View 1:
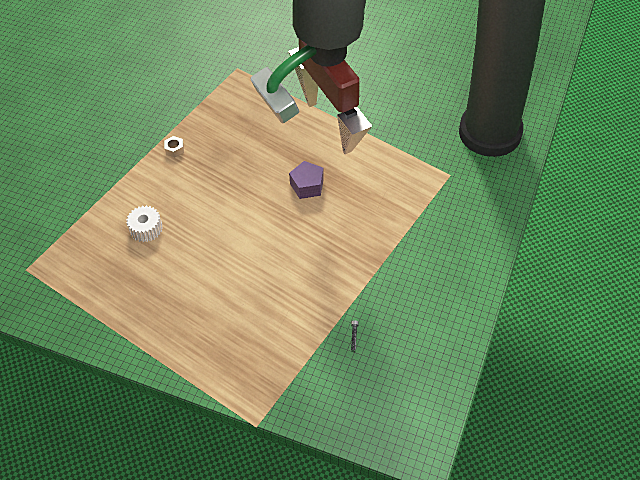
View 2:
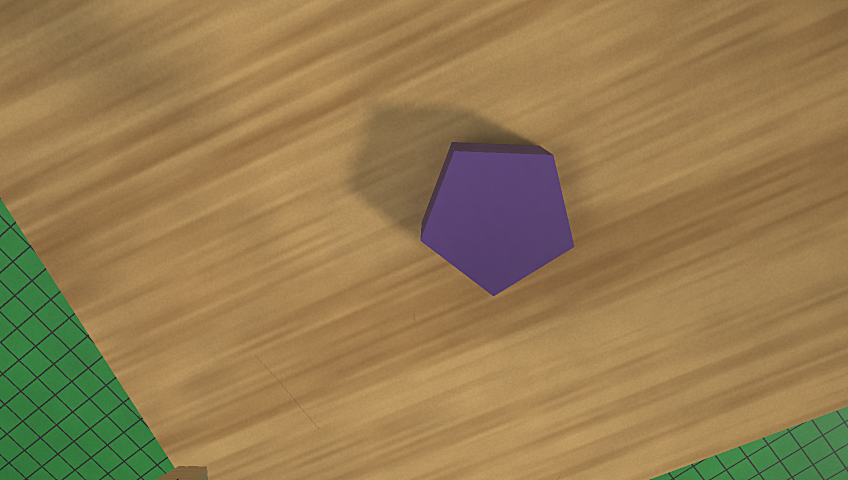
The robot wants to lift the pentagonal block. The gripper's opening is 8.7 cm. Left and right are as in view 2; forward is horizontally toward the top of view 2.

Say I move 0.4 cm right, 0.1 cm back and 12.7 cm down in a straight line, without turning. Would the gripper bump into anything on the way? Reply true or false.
true
